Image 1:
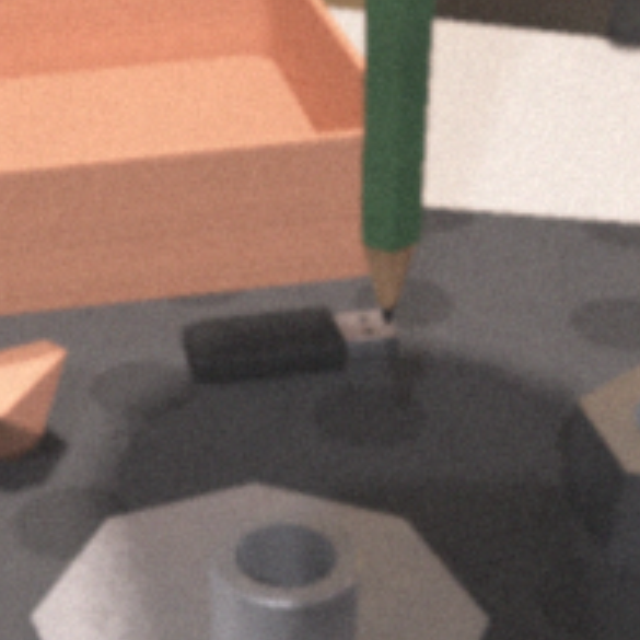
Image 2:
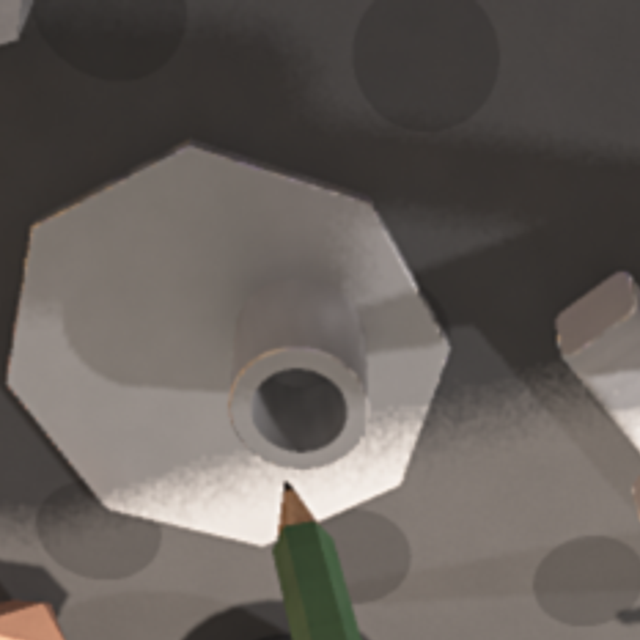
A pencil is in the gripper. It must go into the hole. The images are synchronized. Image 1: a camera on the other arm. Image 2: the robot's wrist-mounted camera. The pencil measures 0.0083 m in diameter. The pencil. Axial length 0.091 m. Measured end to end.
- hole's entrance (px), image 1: (285, 555)
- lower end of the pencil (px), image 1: (386, 323)
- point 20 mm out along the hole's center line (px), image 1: (289, 446)
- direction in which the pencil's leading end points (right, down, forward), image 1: [0.13, 0.66, 0.74]
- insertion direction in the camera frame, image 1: [0.06, 0.77, 0.63]
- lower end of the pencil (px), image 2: (286, 482)
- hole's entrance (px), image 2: (299, 411)
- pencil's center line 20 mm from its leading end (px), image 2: (309, 571)
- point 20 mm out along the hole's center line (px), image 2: (297, 478)
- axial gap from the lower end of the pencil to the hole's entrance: 40.0 mm
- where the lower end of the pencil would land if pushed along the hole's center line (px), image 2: (290, 342)
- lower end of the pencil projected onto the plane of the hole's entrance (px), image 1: (367, 556)

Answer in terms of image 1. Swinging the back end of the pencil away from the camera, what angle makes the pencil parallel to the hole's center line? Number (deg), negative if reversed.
9

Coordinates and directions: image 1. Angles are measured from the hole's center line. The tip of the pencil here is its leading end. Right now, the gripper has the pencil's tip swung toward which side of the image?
Right

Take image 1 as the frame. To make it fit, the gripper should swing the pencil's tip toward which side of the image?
Left

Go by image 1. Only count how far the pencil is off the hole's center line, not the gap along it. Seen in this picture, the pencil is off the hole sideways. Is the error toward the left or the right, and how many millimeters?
Toward the right, 12.3 mm

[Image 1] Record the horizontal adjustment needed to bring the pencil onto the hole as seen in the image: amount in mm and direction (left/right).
12.3 mm left

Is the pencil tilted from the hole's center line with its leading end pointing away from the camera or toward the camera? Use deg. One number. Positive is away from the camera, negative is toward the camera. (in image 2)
-1
